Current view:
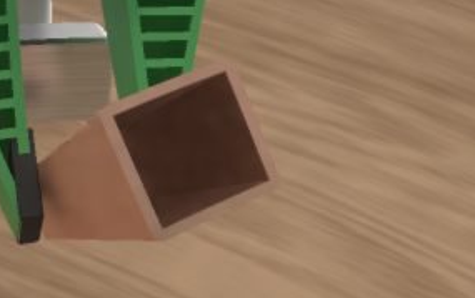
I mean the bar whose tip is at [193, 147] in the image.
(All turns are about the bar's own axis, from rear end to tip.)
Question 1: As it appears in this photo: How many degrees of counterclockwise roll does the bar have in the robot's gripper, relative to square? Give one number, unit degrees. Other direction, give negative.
19
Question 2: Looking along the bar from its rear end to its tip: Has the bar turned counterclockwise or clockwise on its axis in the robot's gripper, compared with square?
clockwise
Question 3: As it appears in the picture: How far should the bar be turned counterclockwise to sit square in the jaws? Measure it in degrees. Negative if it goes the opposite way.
-19
